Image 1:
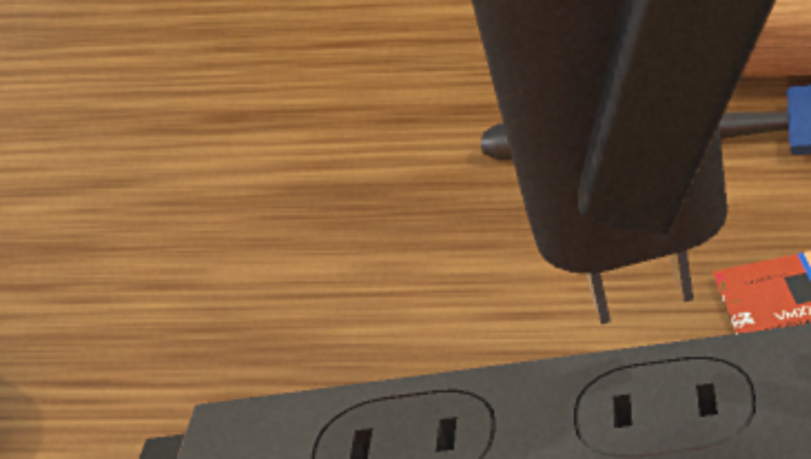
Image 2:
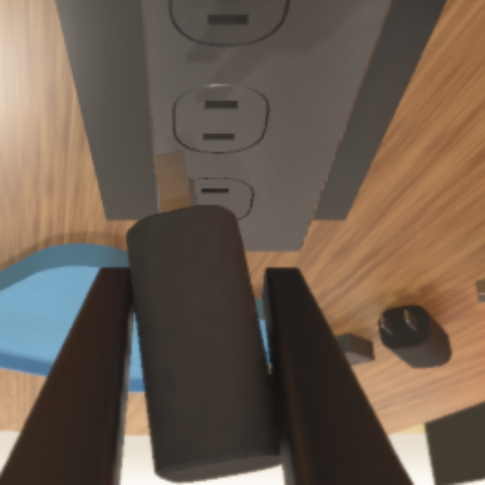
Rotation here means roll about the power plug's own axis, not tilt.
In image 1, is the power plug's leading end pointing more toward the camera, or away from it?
Away

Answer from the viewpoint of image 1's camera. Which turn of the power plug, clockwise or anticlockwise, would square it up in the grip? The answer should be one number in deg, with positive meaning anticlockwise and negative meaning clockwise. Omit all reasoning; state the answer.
-10.7

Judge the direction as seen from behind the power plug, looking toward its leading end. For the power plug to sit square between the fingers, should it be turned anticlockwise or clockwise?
Clockwise

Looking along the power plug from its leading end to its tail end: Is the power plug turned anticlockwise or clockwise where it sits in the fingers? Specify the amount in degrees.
Clockwise, 10.7°
